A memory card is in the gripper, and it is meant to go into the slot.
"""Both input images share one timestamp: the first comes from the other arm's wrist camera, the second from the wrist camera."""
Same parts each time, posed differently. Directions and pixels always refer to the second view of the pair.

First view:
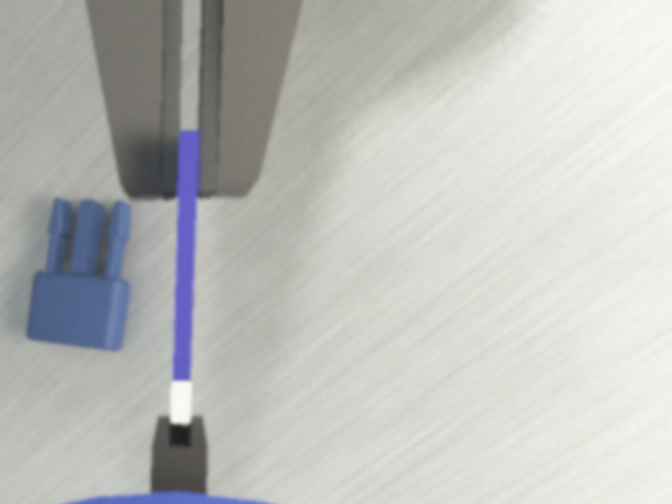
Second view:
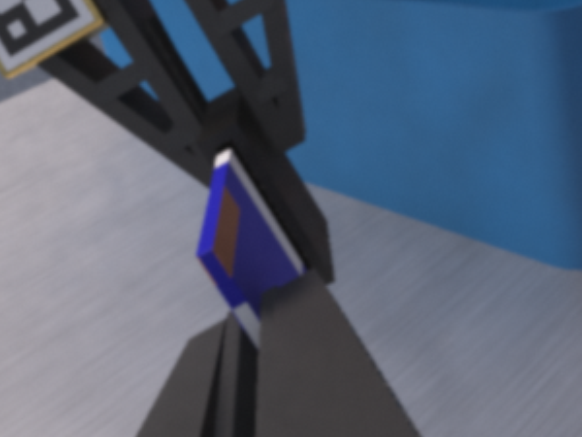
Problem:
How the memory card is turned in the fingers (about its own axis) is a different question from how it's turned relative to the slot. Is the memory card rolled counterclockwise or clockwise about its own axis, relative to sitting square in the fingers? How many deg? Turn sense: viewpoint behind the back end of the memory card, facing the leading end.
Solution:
1 degree clockwise

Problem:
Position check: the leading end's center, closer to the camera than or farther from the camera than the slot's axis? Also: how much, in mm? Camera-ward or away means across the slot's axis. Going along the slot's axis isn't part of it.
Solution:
0.1 mm farther

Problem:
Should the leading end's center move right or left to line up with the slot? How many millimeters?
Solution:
0.0 mm

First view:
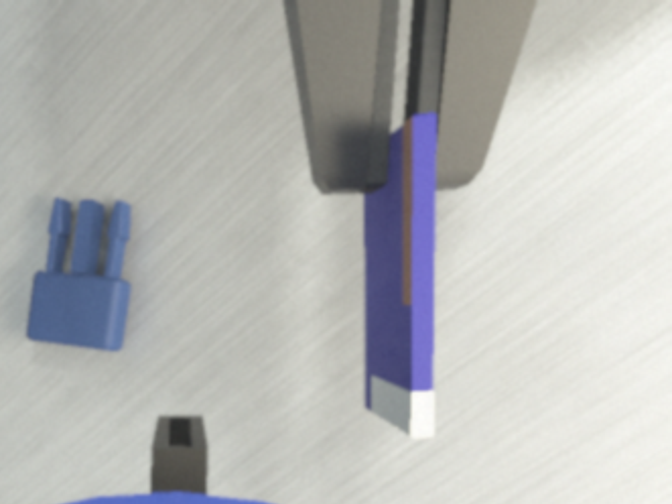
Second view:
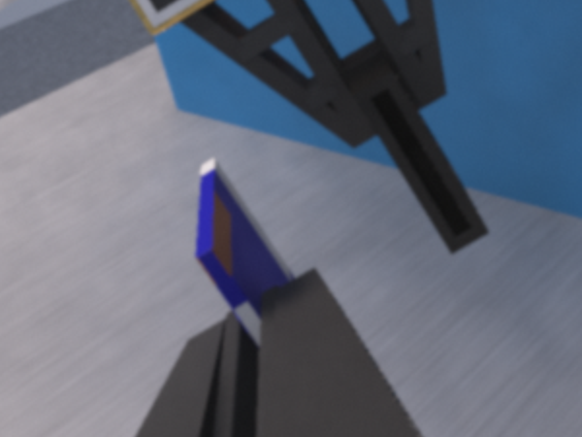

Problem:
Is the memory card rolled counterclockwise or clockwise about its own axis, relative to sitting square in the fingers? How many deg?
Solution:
0 degrees

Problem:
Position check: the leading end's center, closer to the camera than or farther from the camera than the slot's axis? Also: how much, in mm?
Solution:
4.3 mm farther

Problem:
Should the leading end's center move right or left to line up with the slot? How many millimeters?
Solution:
25.0 mm right

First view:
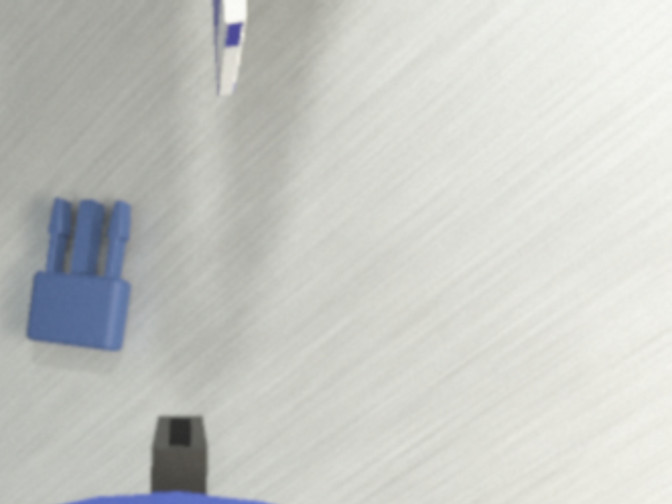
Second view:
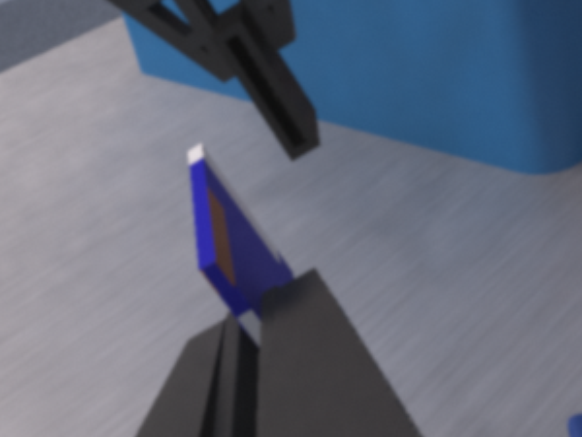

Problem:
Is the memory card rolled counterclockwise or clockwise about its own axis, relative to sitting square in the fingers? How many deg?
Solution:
0 degrees

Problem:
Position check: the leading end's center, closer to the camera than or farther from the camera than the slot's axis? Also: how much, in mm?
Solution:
4.5 mm farther

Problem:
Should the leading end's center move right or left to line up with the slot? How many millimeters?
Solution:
2.7 mm right

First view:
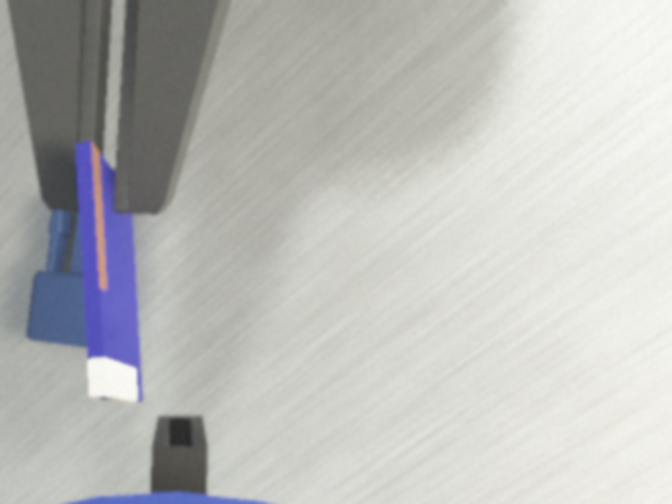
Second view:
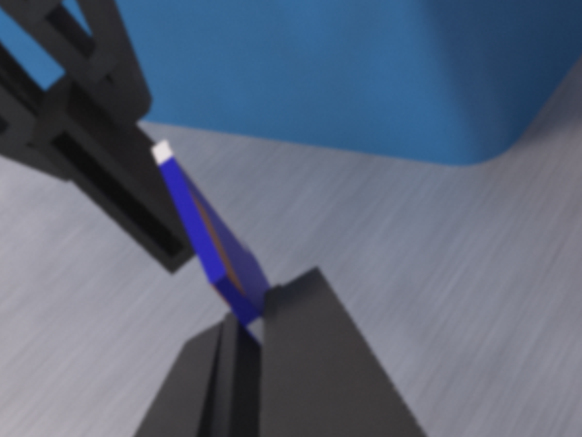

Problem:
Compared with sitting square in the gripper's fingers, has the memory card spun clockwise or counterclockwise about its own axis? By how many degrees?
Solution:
2 degrees clockwise

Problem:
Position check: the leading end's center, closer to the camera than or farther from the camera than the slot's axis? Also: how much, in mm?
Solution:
0.8 mm farther

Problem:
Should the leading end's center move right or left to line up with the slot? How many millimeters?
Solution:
11.6 mm left

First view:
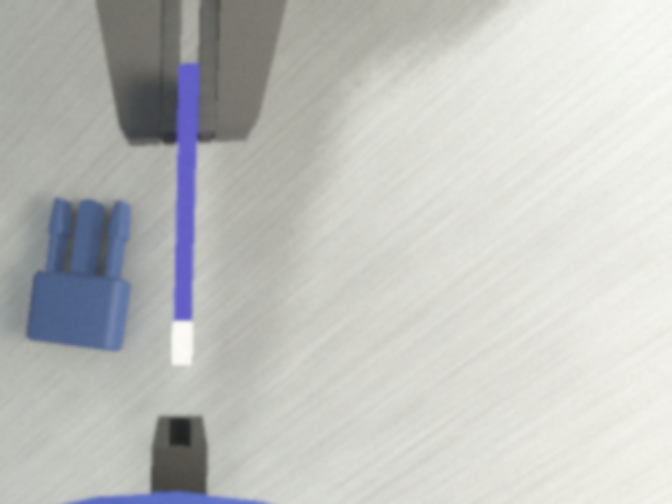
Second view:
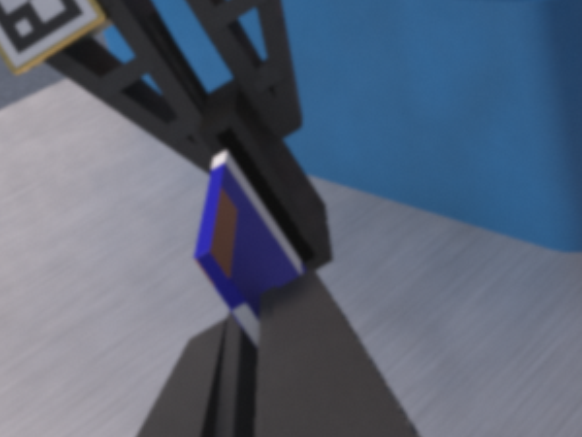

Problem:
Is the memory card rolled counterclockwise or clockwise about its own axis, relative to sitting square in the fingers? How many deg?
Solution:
0 degrees

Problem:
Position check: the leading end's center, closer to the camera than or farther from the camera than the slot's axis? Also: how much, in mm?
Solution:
0.0 mm

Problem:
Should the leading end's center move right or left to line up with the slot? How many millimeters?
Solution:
0.0 mm

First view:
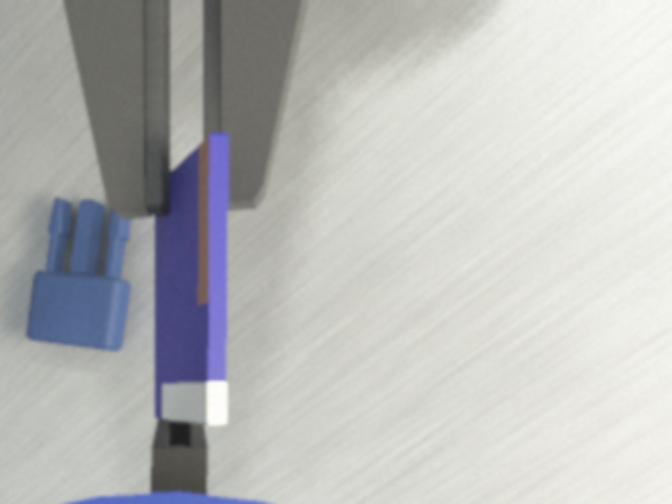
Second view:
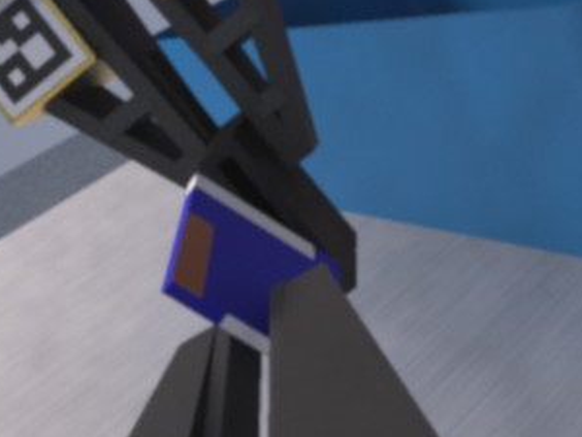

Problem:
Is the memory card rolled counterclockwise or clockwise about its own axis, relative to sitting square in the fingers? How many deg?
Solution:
24 degrees counterclockwise

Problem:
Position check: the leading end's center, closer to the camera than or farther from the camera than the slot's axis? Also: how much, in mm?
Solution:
0.4 mm closer

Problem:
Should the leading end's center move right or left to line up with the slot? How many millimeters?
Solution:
1.9 mm right
